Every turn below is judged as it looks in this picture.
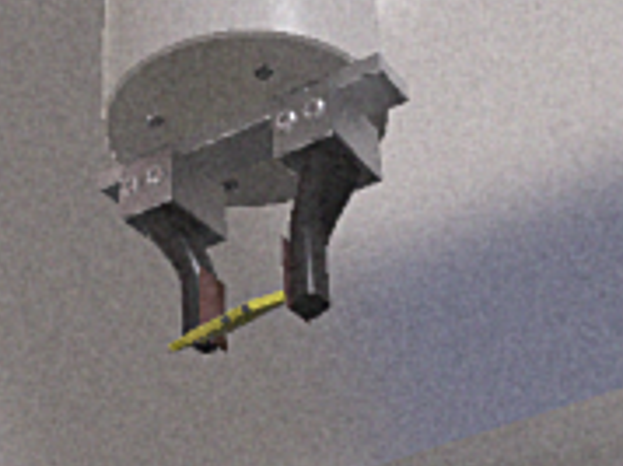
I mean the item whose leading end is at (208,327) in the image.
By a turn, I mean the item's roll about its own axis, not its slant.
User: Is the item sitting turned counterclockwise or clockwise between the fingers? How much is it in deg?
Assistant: counterclockwise, 8.2°
